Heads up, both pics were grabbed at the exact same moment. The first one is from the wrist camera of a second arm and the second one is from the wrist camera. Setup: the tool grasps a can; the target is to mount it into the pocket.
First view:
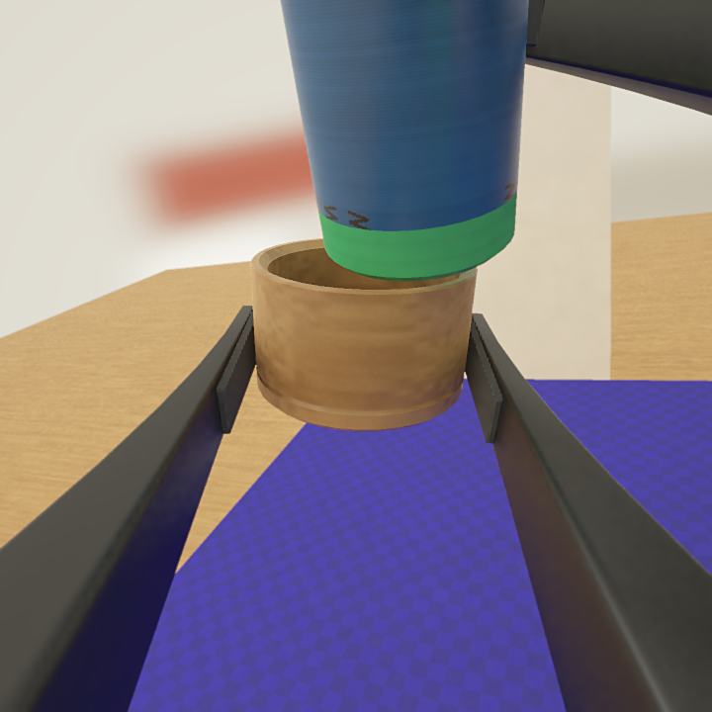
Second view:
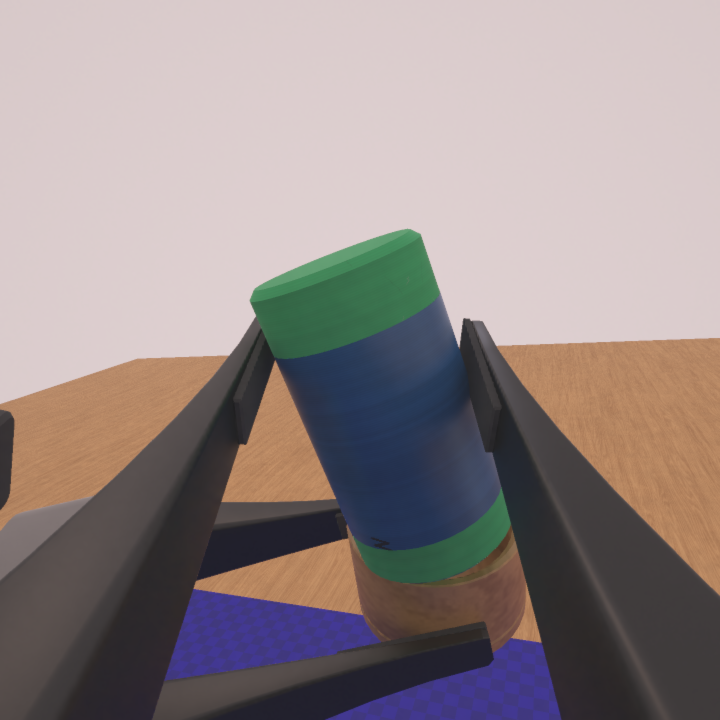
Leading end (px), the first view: [417, 239]
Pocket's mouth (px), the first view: [363, 259]
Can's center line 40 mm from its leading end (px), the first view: [405, 46]
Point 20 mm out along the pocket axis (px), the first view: [366, 173]
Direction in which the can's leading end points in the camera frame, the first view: [0.13, 0.79, 0.60]
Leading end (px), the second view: [436, 530]
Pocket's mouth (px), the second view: [433, 514]
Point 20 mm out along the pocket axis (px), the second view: [429, 461]
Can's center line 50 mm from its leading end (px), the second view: [375, 373]
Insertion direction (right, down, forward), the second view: [0.13, 0.90, 0.42]
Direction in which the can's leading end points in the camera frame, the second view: [0.35, 0.90, 0.26]
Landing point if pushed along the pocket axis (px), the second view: [437, 545]
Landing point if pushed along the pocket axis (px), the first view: [415, 262]
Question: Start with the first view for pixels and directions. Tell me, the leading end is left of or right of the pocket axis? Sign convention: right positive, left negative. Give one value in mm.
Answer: 12.7
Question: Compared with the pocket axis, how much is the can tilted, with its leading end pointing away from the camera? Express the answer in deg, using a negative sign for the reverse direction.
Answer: 13.6
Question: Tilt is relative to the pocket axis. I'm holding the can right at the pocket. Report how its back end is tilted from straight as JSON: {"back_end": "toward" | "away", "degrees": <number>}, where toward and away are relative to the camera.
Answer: {"back_end": "toward", "degrees": 13.6}
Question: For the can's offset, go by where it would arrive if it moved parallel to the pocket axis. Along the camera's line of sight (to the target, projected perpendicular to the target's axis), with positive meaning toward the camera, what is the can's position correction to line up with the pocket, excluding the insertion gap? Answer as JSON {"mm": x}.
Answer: {"mm": -0.6}
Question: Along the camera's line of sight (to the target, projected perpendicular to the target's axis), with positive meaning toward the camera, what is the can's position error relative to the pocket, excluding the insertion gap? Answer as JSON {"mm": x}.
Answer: {"mm": 0.6}
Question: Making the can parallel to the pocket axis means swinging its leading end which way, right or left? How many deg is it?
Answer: Left, 7.9°
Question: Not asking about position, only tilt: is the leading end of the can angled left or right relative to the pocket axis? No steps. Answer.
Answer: Right
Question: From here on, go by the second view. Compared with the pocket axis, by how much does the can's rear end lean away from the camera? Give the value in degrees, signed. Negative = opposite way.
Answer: 7.2
